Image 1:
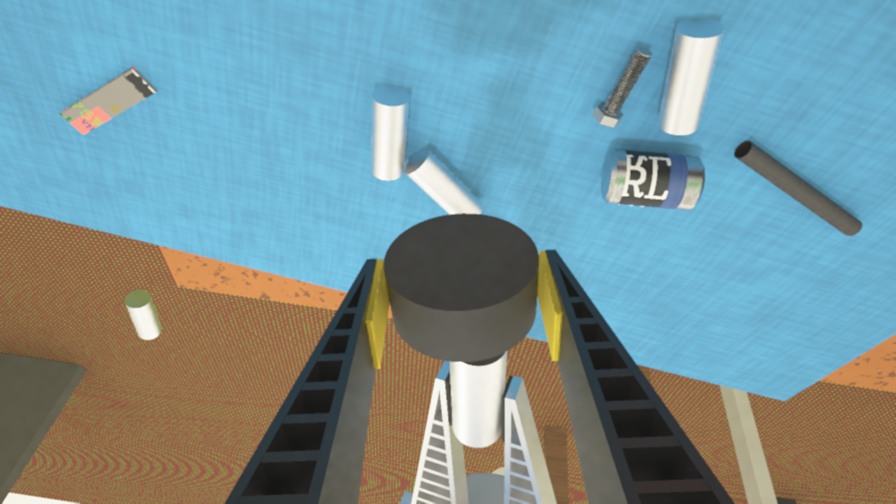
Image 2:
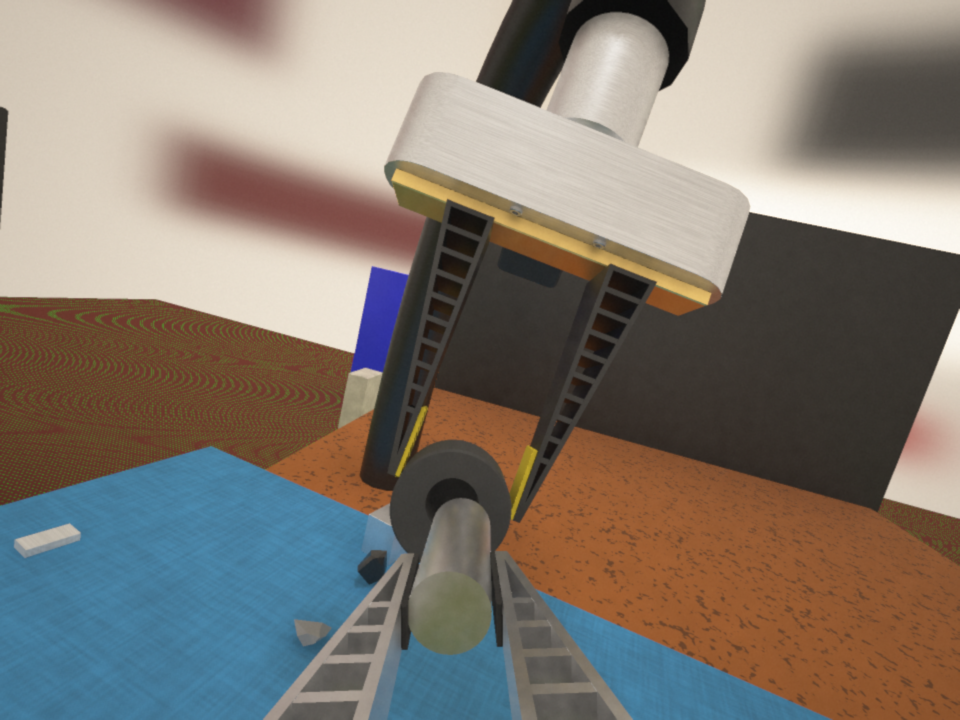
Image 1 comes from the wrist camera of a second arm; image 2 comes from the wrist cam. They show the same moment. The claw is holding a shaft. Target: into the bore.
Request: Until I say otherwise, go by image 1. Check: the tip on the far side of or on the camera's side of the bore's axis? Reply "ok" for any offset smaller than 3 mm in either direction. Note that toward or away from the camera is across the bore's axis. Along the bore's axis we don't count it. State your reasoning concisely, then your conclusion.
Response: Image 1: tip at (478, 342), bore at (463, 313)
Image 2: tip at (461, 526), bore at (452, 504)
Let g be the gap along the axis, d the offset away from image 1's camera, and s the offset to the right in image 1
s ≈ 4.1 mm
In image 1 it looks 9.5 mm out along the axis: 0.71 g - 0.7 d + 0.01 s = 9.5
In image 2 it looks 6.5 mm out along the axis: 0.31 g + 0.92 d + 0.26 s = 6.5
Solving: g = 14.4 mm, d = 1.1 mm
Final answer: ok
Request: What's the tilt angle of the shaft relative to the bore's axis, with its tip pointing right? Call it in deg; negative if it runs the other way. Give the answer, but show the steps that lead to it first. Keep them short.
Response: Tip at (478, 342)
30 mm back along its center line: (477, 397)
If it were straight, that would be at (480, 400)
The difference has a component of 2.8 px left
At about 2.82 px/mm, that's 2.8 / 2.82 = 1.0 mm
Its tail end leans asin(1.0 / 30) = 2° that way, so its tip points right
Final answer: 2
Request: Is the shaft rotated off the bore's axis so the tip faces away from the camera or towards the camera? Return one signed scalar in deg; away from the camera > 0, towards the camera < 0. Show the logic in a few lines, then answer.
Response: Tip at (478, 342)
30 mm back along its center line: (477, 397)
If it were straight, that would be at (480, 400)
The difference has a component of 3.3 px away from the camera
At about 2.34 px/mm, that's 3.3 / 2.34 = 1.4 mm
Its tail end leans asin(1.4 / 30) = 3° that way, so its tip points towards the camera
Final answer: -3
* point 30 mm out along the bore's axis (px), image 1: (467, 377)
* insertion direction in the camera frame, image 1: [-0.06, -0.79, -0.61]
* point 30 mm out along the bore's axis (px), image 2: (449, 537)
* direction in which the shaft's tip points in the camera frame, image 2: [0.02, -0.03, 1.00]
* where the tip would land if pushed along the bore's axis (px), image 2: (461, 511)
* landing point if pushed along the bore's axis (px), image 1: (476, 310)
